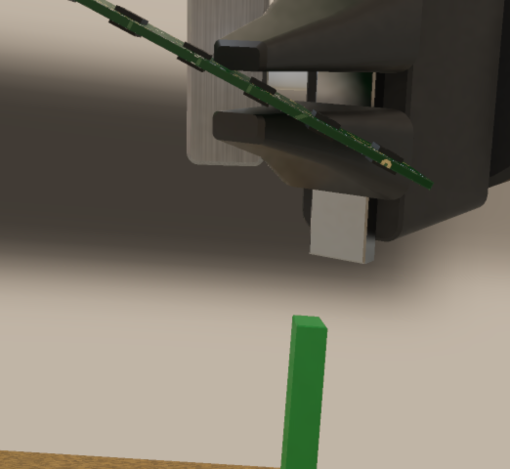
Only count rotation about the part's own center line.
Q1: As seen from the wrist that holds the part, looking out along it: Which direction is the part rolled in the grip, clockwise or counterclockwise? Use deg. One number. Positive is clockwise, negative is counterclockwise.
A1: -26

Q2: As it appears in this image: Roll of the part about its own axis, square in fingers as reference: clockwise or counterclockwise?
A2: clockwise
